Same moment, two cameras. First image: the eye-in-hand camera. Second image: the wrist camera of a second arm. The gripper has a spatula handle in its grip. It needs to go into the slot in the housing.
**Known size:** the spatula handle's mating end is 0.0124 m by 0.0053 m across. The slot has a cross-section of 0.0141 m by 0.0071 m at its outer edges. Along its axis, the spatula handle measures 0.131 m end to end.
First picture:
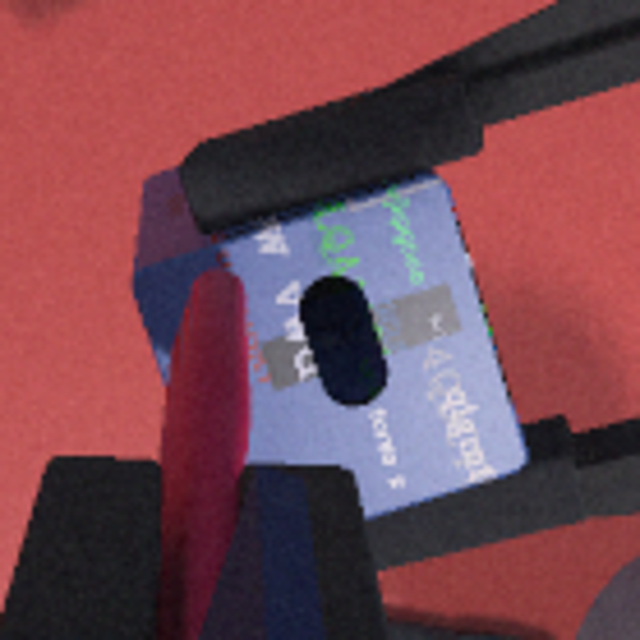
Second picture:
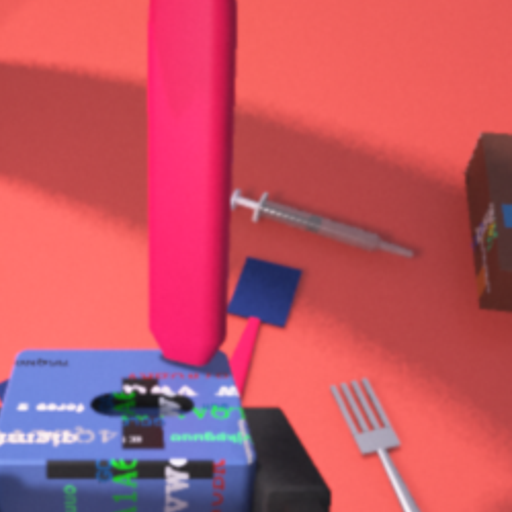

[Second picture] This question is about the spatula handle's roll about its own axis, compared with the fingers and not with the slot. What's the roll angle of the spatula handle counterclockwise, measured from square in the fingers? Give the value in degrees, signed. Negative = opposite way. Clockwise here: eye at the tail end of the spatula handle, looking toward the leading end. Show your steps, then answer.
Across its leading end, its midline runs from [165, 352] to [208, 363]
Square in the fingers, that would run from [163, 355] to [211, 361]
So it's rolled about 15° clockwise
Answer: -15

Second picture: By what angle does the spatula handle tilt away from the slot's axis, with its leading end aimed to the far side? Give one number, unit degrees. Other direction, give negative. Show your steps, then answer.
If it were straight, the spatula handle would be seen about 66° from end-on
It's seen about 67° from end-on
Its tail end leans 67 - 66 = 1° to the far side, so its leading end points to the near side
Answer: -1

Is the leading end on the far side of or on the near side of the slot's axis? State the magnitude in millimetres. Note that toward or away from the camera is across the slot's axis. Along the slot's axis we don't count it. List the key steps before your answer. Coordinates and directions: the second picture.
The second picture: leading end at [186, 358], slot at [142, 404]
The first picture: leading end at [207, 318], slot at [343, 341]
Let g be the gap along the axis, d the offset away from the second picture's camera, and s the offset to the right in the second picture
s ≈ 6.1 mm
In the second picture it looks 6.9 mm out along the axis: 0.89 g + 0.47 d - 0.01 s = 6.9
In the first picture it looks -11.8 mm across the axis (right is positive): -0.99 d + 0.13 s = -11.8
Solving: g = 1.1 mm, d = 12.7 mm
Answer: far side, 12.7 mm

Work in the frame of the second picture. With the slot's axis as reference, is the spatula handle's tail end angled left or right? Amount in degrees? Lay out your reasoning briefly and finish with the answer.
Leading end at [186, 358]
30 mm back along its center line: [189, 151]
If it were straight, that would be at [194, 152]
The difference has a component of 4.2 px left
At about 7.52 px/mm, that's 4.2 / 7.52 = 0.6 mm
Its tail end leans asin(0.6 / 30) = 1° that way, so its leading end points right
Answer: left, 1 degree

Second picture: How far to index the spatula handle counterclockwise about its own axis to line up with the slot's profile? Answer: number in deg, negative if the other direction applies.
36

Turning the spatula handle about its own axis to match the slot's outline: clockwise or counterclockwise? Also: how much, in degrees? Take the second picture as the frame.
counterclockwise, 36 degrees

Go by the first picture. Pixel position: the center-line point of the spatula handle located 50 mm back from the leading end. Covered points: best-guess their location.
[201, 477]

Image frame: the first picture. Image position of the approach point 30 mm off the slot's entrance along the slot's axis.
[375, 419]

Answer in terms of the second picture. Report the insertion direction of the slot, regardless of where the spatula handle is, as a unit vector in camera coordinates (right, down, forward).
[0.00, 0.91, 0.42]

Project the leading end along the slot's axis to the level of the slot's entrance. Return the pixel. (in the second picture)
[186, 365]

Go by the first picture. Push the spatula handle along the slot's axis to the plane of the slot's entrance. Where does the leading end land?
[207, 316]

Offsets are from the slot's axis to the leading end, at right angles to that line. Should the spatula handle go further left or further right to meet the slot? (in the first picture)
right

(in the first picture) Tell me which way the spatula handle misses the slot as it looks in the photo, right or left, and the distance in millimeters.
Left, 13.8 millimeters
